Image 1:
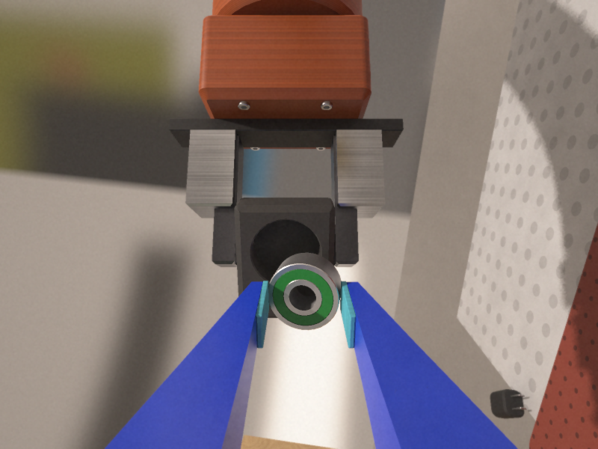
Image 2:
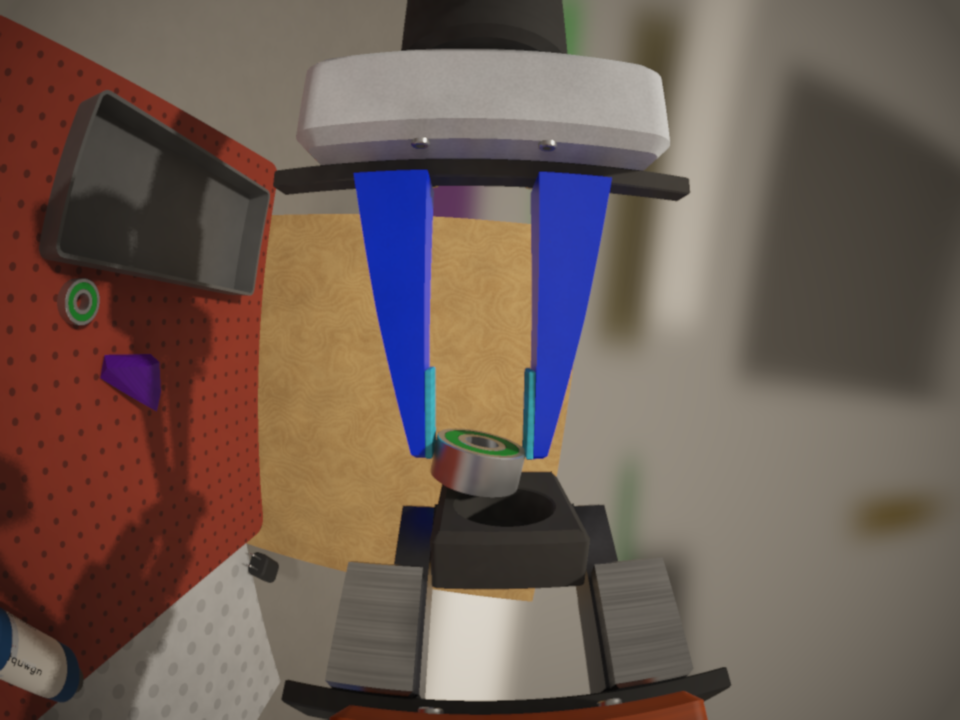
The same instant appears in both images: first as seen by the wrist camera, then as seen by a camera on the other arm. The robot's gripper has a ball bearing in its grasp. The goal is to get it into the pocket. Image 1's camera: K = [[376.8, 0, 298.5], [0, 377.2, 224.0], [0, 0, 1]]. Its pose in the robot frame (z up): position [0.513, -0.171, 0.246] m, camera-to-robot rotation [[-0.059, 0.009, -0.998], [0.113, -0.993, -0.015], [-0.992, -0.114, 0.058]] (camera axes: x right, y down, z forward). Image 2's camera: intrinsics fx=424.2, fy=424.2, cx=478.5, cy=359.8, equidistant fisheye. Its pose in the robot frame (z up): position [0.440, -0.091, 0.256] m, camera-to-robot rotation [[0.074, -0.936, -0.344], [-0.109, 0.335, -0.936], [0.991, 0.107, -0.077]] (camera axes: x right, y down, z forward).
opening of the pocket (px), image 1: (286, 253)
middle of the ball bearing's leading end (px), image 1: (308, 284)
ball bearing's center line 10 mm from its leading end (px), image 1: (303, 295)
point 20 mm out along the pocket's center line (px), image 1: (284, 274)
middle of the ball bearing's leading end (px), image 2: (473, 478)
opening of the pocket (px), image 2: (504, 504)
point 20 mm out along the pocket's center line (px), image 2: (506, 436)
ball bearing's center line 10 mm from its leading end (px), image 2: (480, 447)
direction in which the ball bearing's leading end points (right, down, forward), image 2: [-0.21, 0.97, 0.08]
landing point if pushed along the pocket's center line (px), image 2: (473, 488)
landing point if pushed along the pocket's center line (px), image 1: (307, 280)
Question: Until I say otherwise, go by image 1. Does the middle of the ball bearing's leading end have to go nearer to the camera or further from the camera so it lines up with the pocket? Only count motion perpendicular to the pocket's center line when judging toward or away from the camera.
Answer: nearer
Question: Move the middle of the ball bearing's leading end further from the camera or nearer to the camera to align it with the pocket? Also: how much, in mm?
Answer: 11.7 mm nearer
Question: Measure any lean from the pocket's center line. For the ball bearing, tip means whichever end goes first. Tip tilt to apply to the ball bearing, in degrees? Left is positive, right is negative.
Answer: +11°
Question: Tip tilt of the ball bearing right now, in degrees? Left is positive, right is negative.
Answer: -11°
